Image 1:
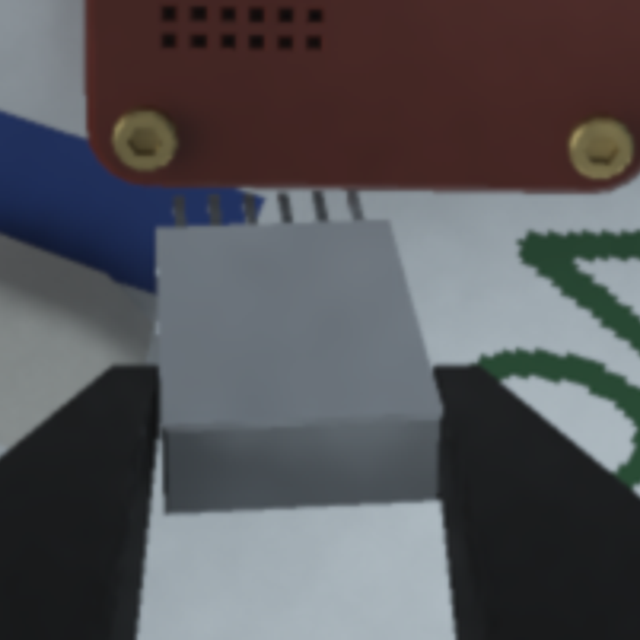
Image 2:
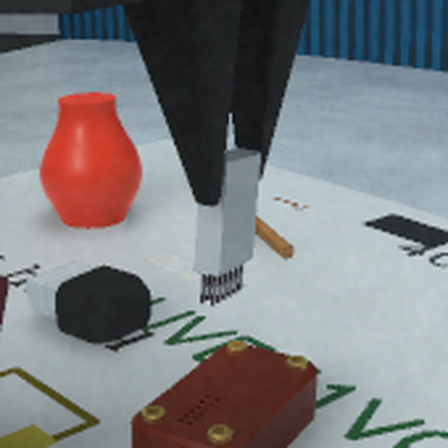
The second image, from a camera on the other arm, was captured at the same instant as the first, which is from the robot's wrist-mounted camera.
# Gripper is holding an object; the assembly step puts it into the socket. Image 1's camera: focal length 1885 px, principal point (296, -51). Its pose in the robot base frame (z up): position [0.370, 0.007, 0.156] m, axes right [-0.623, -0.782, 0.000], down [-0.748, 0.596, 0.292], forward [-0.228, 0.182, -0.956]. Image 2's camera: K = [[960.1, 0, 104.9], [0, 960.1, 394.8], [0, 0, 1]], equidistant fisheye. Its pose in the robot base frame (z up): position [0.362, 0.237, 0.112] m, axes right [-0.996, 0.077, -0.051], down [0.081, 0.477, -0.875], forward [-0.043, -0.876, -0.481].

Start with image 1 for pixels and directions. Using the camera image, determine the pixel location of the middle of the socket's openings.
(242, 28)

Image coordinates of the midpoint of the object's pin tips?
(265, 212)

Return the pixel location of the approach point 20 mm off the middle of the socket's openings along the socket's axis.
(235, 114)

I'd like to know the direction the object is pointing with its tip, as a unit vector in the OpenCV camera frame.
[-0.08, -0.33, 0.94]

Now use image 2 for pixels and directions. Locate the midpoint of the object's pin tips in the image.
(221, 296)

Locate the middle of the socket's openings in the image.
(200, 409)

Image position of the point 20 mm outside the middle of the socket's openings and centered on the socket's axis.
(199, 332)

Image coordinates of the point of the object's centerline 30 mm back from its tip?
(231, 163)

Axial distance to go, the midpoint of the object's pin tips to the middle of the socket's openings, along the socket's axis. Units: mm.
29 mm

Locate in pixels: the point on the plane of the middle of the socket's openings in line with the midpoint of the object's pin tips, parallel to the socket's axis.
(220, 409)

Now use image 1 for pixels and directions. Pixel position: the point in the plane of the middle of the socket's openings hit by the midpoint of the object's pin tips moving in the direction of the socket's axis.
(270, 74)

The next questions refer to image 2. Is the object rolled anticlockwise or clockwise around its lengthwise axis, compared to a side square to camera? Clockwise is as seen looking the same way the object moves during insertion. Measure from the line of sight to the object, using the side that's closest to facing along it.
clockwise

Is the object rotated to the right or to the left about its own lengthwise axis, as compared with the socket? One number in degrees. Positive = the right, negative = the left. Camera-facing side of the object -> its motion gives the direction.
1

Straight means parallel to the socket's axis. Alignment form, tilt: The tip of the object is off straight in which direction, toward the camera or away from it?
The tip is off straight by 3° toward the camera.

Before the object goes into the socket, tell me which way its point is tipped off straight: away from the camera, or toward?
Toward

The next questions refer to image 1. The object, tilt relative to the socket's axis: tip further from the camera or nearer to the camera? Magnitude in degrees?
nearer, 2 degrees

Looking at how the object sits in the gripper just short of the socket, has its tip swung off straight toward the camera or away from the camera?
Its tip has swung 2° toward the camera.
